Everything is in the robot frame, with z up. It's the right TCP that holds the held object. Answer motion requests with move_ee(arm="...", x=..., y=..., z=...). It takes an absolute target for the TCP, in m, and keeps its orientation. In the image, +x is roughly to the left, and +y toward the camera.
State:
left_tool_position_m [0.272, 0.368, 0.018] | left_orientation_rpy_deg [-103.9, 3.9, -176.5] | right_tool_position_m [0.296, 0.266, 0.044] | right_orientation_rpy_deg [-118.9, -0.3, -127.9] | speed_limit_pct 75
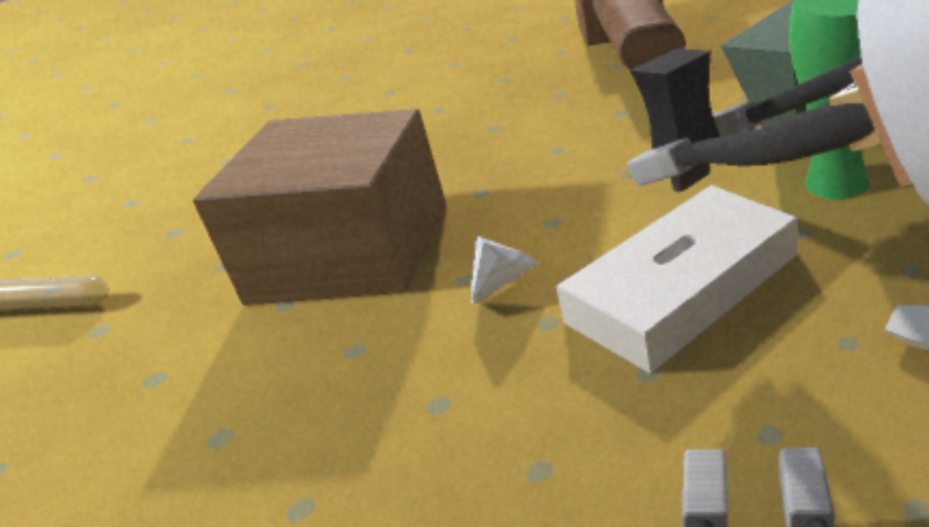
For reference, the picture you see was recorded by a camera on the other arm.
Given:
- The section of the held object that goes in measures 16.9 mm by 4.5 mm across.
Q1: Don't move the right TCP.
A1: move_ee(arm="right", x=0.296, y=0.266, z=0.044)
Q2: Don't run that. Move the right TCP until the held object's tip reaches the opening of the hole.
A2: move_ee(arm="right", x=0.302, y=0.275, z=0.025)
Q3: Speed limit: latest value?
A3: 75%
